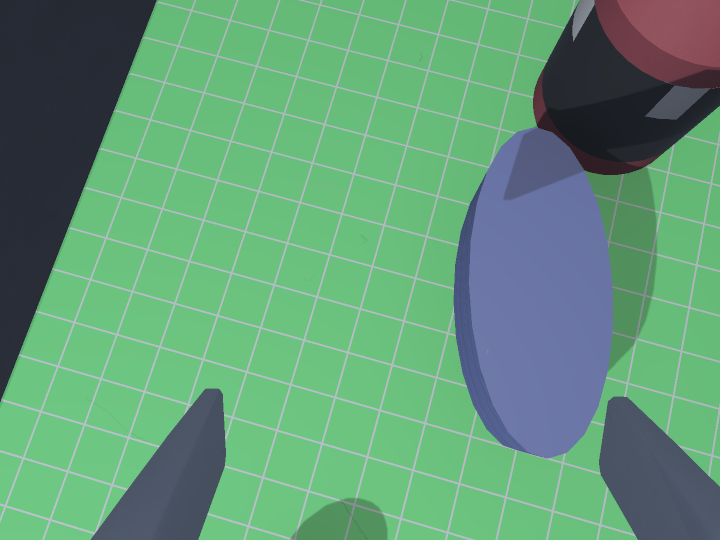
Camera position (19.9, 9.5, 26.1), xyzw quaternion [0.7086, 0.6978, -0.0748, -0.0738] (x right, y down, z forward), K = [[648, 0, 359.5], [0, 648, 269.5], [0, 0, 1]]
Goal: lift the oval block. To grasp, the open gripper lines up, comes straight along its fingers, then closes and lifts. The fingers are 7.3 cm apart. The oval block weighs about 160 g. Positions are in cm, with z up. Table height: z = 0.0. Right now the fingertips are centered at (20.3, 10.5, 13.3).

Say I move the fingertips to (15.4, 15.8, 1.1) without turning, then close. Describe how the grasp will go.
It's held firmly, and lifts cleanly.

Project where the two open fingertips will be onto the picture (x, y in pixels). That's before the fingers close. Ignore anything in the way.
(426, 286) and (612, 289)

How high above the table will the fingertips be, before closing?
1.1 cm

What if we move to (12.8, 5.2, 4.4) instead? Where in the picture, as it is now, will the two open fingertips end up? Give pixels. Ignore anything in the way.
(133, 200) and (340, 204)
